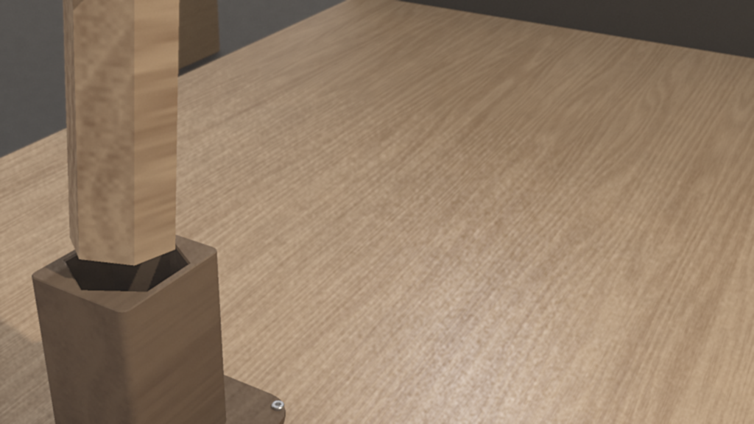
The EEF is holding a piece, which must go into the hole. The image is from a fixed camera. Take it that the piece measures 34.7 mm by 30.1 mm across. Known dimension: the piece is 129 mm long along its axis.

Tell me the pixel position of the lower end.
[122, 243]

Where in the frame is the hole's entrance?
[126, 261]

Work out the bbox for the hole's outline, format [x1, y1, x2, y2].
[66, 235, 185, 290]

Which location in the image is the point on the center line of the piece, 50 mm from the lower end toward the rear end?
[121, 93]

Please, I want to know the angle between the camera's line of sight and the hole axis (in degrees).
60°

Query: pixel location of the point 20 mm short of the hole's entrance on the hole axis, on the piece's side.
[121, 207]

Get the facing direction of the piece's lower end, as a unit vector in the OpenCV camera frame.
[-0.09, 0.93, 0.36]

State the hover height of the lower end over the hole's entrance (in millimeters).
6.9 mm

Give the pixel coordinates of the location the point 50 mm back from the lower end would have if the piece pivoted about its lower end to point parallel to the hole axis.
[106, 97]

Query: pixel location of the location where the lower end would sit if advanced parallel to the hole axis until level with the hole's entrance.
[124, 261]

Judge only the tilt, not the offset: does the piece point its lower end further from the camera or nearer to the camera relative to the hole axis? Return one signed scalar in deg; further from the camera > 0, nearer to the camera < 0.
-5

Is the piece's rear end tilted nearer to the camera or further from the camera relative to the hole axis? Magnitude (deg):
Further, 5°

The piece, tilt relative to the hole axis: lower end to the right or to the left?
Left

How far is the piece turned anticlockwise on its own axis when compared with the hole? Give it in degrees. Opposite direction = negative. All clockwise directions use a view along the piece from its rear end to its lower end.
-5
